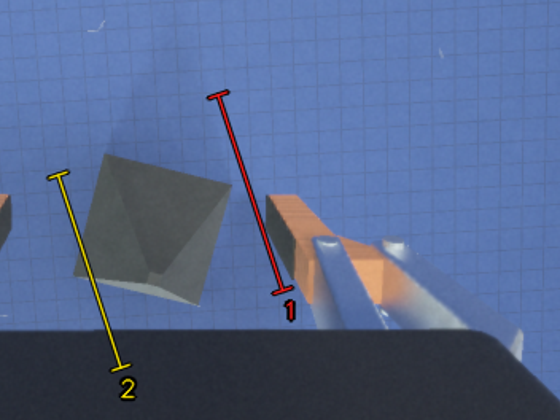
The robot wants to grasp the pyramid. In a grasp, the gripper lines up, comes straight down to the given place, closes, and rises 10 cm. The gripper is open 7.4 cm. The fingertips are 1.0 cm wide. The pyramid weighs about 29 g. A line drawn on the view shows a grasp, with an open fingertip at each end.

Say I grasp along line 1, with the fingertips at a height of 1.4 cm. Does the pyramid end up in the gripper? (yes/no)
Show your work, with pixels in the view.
Open fingertips: (218, 95) and (282, 290)
Way in: clear.
Between the pads: nothing. They close 1.1 cm to the side of it.
Answer: no
